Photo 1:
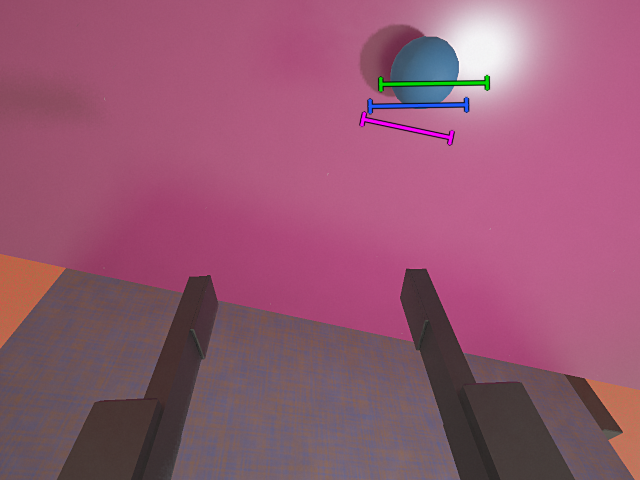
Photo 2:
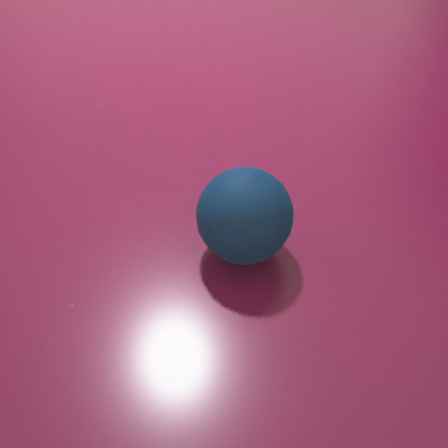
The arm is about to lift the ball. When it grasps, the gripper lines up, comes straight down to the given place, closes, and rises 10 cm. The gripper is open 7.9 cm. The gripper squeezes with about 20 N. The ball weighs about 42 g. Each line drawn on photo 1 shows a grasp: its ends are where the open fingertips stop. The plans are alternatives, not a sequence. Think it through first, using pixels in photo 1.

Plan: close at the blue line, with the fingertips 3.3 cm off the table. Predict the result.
Open fingertips: (370, 106) and (466, 104)
Way in: clear.
The fingers overlap it by 1.5 cm from their tips.
They meet a corner or a slope.
That's too steep for friction to hold.
Answer: It slips out of the fingers as they lift.

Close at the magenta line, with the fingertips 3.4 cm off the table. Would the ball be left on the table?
Open fingertips: (363, 119) and (450, 137)
Way in: clear.
Between the pads: nothing. They close 0.8 cm to the side of it.
Answer: Yes.
